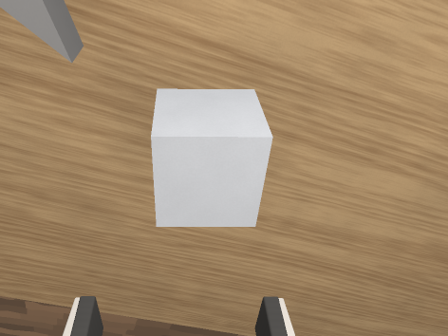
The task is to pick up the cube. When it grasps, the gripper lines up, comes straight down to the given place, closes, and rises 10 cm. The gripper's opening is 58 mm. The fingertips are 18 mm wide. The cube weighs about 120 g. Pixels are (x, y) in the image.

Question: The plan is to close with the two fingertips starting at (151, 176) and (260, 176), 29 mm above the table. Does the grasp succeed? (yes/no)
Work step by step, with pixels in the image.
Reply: Way in: clear.
The fingers overlap it by 22 mm from their tips.
Width at the pads: 50 mm
Once gripped, the pads press on it head-on.
Weight: about 120 g
Center of mass: (205, 157), 9 mm horizontally from the middle of where it's gripped
The pads can hold that.
Answer: yes
